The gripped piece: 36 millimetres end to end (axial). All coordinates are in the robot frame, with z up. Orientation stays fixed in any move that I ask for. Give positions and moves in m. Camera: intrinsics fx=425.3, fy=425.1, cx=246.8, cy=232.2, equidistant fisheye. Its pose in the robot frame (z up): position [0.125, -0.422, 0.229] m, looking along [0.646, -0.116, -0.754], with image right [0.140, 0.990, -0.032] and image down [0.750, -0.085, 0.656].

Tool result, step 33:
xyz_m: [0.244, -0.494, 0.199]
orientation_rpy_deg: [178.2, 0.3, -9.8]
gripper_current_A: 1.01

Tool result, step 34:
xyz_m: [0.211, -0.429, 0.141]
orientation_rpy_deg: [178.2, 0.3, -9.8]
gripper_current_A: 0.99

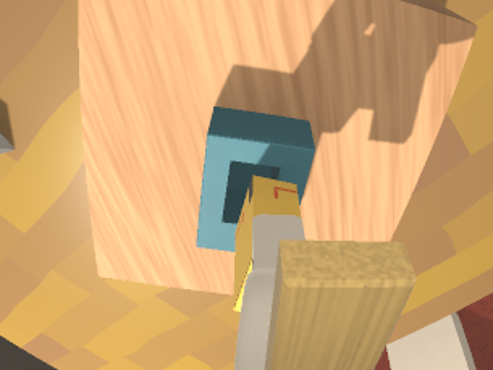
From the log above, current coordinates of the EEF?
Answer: [0.211, -0.429, 0.141]
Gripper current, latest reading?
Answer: 0.99 A
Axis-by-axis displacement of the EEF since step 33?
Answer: [-0.033, 0.065, -0.058]
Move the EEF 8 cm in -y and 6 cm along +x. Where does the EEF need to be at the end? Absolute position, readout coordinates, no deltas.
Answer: [0.271, -0.509, 0.141]
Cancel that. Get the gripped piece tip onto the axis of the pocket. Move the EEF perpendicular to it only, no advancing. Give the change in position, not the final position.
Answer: [-0.004, -0.004, 0.000]
